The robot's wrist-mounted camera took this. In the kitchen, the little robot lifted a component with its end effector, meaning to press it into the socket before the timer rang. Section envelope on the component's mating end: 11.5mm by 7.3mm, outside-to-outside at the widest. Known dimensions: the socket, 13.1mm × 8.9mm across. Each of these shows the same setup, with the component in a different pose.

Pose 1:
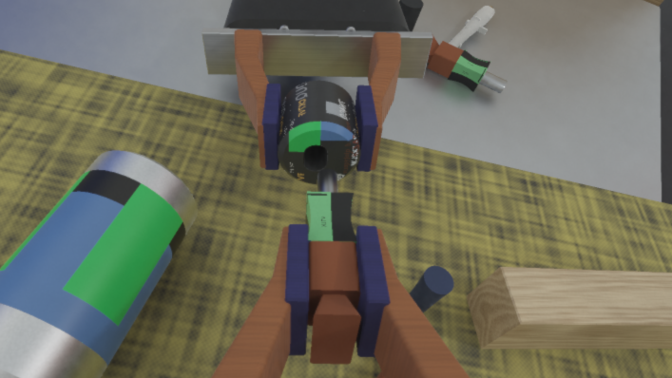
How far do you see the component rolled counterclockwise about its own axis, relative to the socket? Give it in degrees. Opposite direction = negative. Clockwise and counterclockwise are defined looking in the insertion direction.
-1

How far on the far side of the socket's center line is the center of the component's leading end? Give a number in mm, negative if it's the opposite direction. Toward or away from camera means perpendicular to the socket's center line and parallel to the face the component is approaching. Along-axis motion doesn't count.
+0.3
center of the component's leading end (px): (326, 179)
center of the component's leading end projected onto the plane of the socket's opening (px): (326, 158)

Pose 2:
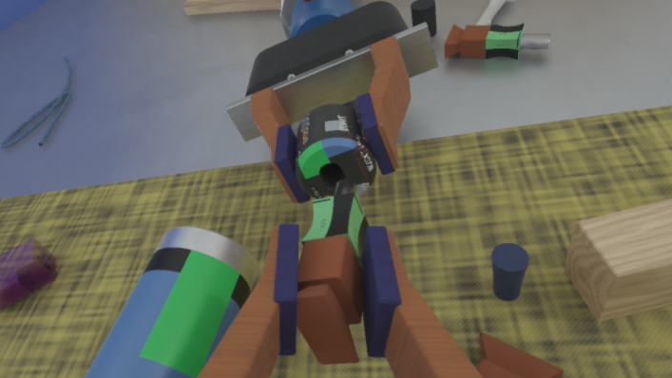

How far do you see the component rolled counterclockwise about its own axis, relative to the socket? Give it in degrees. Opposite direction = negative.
-2

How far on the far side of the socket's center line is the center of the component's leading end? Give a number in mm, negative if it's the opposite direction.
-1.6
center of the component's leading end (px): (348, 190)
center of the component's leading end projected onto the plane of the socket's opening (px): (346, 172)
